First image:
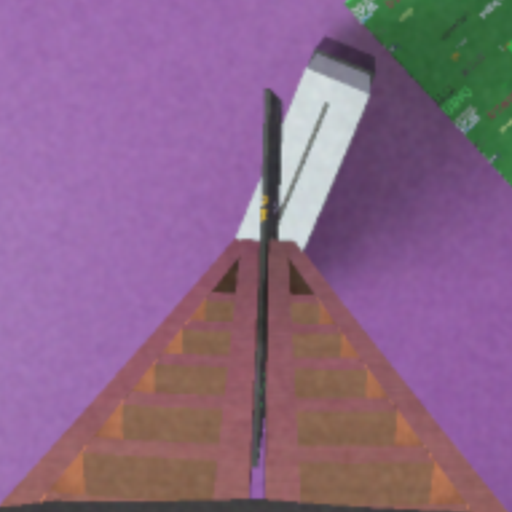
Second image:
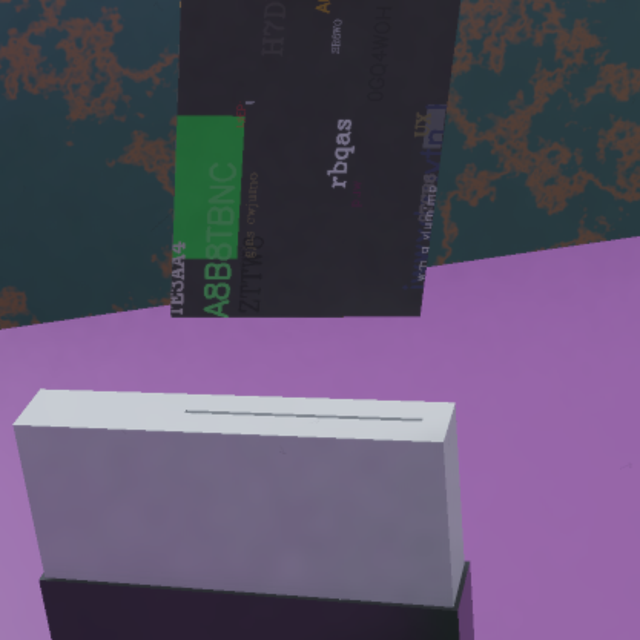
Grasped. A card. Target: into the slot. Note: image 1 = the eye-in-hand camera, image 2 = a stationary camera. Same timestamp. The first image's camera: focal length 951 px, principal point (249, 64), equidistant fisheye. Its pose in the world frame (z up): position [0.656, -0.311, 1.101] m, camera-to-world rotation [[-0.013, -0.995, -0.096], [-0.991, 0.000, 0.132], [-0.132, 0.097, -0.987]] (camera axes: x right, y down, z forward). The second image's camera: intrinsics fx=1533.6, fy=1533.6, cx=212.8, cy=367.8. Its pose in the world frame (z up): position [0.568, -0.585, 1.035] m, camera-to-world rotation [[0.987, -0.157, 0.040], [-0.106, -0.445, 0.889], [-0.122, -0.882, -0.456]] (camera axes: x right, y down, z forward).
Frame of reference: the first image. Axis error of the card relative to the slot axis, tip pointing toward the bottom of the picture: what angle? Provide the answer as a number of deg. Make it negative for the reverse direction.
9
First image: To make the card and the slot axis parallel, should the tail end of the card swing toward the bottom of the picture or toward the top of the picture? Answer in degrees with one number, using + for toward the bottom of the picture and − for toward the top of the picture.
9
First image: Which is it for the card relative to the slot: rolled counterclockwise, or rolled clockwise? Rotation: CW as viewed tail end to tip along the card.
counterclockwise
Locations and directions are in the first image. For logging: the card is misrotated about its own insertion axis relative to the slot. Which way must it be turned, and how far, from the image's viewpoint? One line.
clockwise 21 degrees
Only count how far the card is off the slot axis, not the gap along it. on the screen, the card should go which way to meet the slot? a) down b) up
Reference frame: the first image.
a
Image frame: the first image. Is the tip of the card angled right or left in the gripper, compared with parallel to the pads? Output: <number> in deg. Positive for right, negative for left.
2
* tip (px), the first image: (277, 220)
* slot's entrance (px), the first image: (286, 200)
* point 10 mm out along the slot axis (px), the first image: (282, 210)
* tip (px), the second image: (296, 316)
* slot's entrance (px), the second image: (300, 415)
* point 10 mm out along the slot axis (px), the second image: (296, 376)
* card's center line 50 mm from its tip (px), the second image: (313, 95)
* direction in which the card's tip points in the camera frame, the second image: [-0.04, 0.86, 0.51]
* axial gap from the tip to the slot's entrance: 24.5 mm
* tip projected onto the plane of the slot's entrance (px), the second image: (306, 415)
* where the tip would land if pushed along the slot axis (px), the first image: (287, 196)
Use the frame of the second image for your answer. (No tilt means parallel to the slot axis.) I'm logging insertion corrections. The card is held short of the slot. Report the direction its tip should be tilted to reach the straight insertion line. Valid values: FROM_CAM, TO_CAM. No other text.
TO_CAM
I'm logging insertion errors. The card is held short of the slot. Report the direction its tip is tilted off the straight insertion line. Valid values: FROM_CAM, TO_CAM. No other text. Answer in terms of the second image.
FROM_CAM
